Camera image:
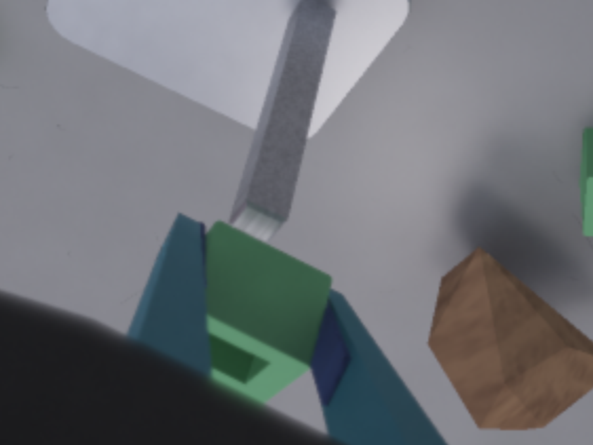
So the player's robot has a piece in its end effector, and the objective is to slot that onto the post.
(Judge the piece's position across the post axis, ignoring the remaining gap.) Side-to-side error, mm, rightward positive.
1.6 mm

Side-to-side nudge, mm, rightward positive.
-1.6 mm

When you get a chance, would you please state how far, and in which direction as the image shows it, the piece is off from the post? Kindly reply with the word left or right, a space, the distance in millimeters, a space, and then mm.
right 1.6 mm

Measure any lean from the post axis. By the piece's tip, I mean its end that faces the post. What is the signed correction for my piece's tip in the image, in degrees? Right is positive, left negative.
-4°

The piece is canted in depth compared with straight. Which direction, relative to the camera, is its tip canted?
Toward the camera

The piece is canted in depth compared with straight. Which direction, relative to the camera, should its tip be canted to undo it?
Away from the camera
